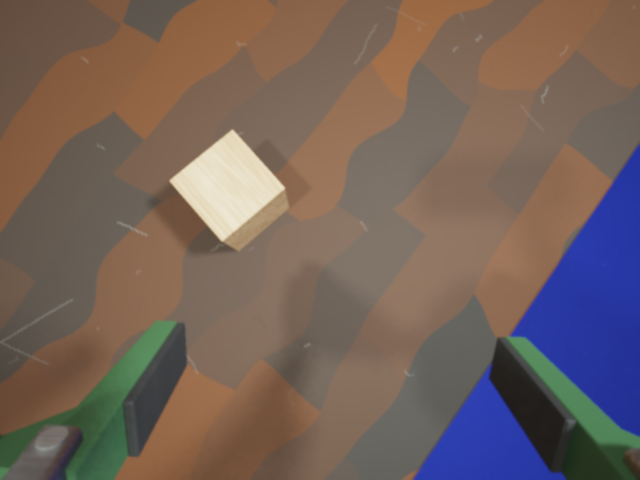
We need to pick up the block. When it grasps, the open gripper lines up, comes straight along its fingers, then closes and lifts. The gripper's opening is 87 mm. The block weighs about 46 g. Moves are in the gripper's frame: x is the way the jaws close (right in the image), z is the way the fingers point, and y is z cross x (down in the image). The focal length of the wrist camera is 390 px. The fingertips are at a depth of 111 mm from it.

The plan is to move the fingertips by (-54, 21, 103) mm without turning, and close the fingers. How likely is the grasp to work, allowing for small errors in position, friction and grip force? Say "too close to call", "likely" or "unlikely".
unlikely

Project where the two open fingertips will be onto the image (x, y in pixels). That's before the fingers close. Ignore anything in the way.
(148, 269) and (307, 276)

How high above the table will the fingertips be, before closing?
21 mm

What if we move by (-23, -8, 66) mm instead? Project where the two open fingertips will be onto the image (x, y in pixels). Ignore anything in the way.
(181, 241) and (380, 251)

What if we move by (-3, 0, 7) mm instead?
(184, 331) and (473, 344)

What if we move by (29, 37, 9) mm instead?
(287, 429) and (545, 439)

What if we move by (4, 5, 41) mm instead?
(232, 295) and (455, 306)

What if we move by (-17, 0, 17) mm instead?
(151, 311) and (418, 324)

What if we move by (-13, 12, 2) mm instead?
(146, 373) and (439, 385)

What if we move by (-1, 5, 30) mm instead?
(210, 309) and (451, 320)

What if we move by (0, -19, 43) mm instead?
(221, 235) and (452, 246)
